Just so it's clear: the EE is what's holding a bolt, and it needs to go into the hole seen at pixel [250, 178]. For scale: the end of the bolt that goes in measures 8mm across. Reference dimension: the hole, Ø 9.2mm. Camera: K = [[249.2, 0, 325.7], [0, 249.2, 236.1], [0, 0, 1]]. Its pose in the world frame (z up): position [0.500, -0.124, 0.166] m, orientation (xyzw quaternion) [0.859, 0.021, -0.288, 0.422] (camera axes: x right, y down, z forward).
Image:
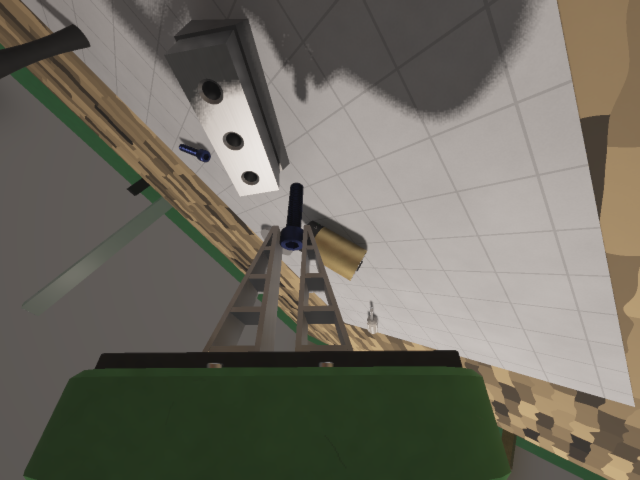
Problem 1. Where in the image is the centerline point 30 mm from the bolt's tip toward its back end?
x=293, y=230
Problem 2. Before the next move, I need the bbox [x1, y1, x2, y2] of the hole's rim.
[243, 172, 257, 183]
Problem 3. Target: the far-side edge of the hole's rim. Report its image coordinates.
x=250, y=183
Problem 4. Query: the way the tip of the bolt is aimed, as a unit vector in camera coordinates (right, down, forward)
[0.00, -0.84, 0.55]
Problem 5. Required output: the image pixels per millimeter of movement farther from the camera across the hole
1.2
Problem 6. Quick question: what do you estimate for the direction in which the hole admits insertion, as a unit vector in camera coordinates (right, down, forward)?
[-0.09, -0.77, 0.63]
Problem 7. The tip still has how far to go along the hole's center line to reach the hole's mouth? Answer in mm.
32 mm
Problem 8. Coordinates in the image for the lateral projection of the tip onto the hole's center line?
x=245, y=210
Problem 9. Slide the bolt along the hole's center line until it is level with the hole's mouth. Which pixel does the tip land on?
x=296, y=155
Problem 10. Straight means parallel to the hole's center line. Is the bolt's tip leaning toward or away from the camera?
It's leaning toward the camera.
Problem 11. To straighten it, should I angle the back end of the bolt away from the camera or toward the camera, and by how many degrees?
Toward the camera, 6.8 degrees
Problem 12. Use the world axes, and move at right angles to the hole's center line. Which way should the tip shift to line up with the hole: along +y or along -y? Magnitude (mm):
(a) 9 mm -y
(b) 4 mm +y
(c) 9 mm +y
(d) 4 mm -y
a
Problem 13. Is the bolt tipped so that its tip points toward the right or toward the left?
Its tip points toward the right.
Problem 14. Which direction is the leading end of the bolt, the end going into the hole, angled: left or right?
right
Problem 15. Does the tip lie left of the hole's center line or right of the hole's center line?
Right
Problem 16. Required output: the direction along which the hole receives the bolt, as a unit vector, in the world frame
[-0.59, 0.06, -0.80]
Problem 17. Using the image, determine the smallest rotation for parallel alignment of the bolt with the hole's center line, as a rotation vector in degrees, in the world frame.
[-4, 6, 3]
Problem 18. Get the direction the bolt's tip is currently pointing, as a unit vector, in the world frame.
[-0.50, 0.14, -0.86]
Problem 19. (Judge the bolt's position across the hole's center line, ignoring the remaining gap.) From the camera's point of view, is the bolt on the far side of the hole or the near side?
The near side
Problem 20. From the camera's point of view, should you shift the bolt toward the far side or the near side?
The far side
